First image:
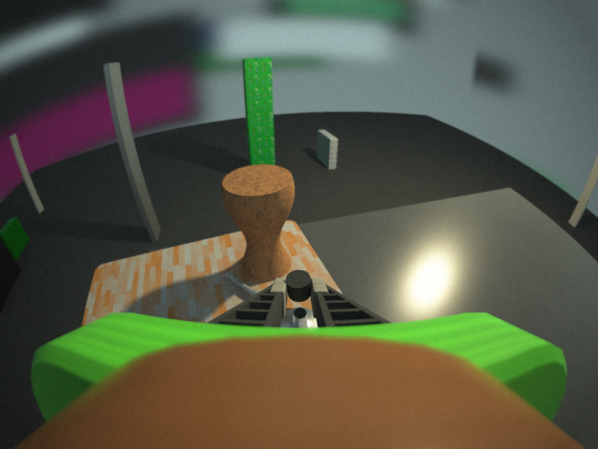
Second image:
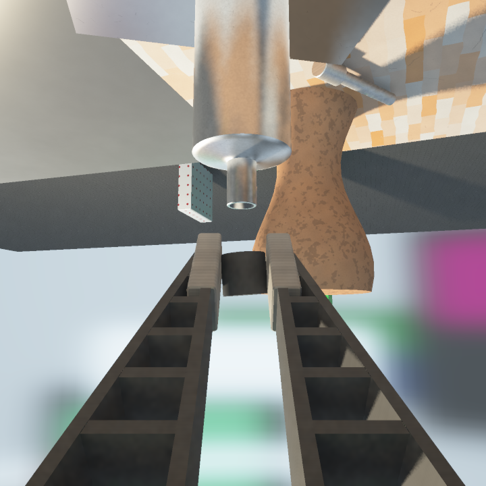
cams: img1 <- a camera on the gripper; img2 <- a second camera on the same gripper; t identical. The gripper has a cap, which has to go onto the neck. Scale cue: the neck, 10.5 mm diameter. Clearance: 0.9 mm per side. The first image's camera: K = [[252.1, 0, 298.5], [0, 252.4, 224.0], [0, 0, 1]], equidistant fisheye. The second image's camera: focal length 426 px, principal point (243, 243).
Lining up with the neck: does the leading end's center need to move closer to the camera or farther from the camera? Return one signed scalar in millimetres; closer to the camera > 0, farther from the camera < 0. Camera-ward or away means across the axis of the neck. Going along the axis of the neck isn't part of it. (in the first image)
5

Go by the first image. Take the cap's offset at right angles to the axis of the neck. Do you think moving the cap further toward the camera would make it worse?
No

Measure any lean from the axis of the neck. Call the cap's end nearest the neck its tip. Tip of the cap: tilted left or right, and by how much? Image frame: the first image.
Right by 4°

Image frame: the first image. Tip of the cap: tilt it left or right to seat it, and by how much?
Left by 4°

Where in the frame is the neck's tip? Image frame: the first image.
(300, 312)

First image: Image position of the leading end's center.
(299, 293)

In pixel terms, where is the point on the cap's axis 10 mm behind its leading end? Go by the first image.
(298, 283)

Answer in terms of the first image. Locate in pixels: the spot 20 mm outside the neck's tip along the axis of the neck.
(300, 295)

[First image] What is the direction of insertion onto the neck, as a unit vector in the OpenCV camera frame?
[0.00, 0.80, 0.60]

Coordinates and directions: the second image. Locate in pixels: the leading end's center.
(242, 253)

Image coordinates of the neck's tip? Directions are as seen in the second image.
(241, 205)

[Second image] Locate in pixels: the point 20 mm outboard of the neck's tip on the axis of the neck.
(241, 262)

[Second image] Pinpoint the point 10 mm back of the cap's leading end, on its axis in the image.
(244, 282)

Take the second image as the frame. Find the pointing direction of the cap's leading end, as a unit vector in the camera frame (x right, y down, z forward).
[-0.07, -0.99, 0.14]

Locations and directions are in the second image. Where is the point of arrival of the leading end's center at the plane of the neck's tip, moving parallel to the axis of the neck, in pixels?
(242, 209)

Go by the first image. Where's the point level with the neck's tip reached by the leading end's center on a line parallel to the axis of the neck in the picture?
(299, 306)

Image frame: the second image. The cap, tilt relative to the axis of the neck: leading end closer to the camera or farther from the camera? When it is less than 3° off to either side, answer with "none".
none
